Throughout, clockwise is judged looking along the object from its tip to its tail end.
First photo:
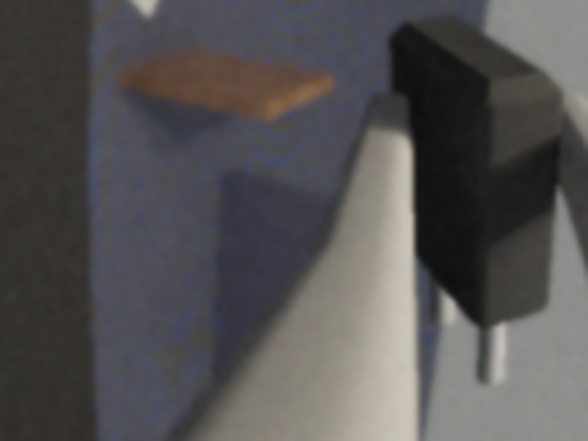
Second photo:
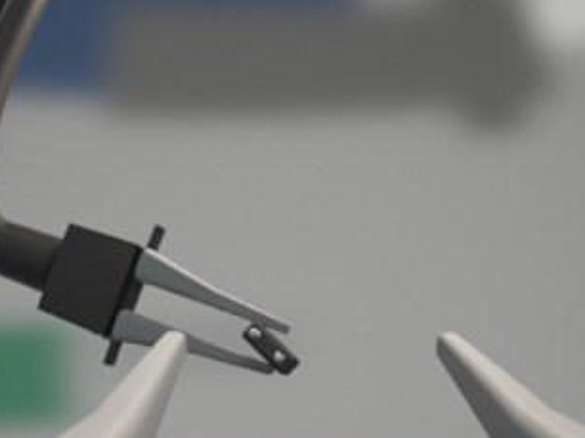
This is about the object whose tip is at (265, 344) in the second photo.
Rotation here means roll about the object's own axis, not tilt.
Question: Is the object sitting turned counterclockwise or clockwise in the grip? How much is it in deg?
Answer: clockwise, 23.3°
